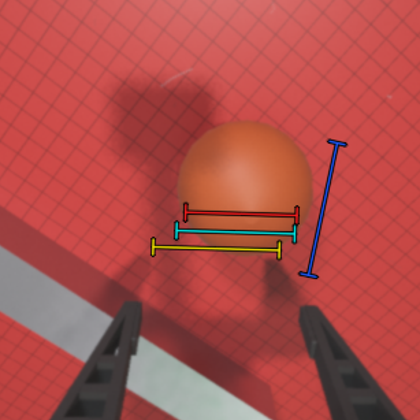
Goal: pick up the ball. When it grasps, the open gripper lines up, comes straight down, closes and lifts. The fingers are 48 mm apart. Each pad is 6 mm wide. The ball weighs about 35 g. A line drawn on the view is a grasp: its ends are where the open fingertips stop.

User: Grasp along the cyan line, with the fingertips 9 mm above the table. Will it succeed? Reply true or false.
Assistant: false
